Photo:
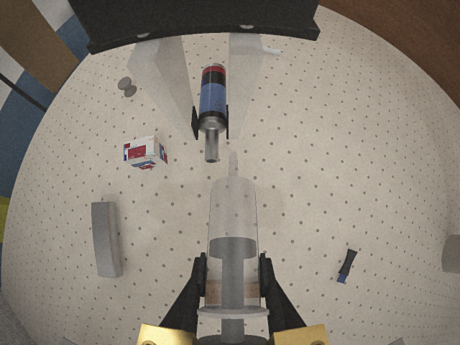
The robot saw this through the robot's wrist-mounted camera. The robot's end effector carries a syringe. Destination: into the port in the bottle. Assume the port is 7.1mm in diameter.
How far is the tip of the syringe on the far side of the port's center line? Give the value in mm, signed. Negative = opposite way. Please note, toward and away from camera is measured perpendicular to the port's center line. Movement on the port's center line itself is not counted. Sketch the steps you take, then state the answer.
Tip at (233, 153), port at (211, 161)
Gap along the axis ≈ 2.0 mm
Pushed straight in, it lands at (233, 150)
Its miss has a component of 9.9 px nearer to the camera
Scale that way ≈ 0.55 px/mm
Offset = 9.9 / 0.55 = 18.0 mm
Answer: -18.0

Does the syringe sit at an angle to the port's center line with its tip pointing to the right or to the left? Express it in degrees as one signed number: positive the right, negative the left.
+3

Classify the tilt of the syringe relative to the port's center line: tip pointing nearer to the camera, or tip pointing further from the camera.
further

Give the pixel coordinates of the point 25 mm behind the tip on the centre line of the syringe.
(233, 190)

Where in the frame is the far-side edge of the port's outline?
(211, 162)

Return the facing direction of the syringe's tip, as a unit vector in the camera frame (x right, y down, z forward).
[0.00, -0.81, 0.59]
